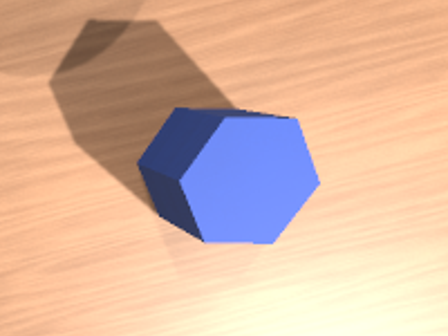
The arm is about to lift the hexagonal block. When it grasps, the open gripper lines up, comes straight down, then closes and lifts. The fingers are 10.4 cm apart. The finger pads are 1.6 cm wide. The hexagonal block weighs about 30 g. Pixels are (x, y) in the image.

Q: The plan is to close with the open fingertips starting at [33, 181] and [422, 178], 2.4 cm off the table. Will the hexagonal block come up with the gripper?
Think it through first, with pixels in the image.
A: Way in: clear.
The fingers overlap it by 1.6 cm from their tips.
Width at the pads: 3.4 cm
Once gripped, the pads press on it head-on.
Weight: about 30 g
Center of mass: [221, 172], 0.1 cm horizontally from the middle of where it's gripped
The pads can hold that.
Answer: Yes
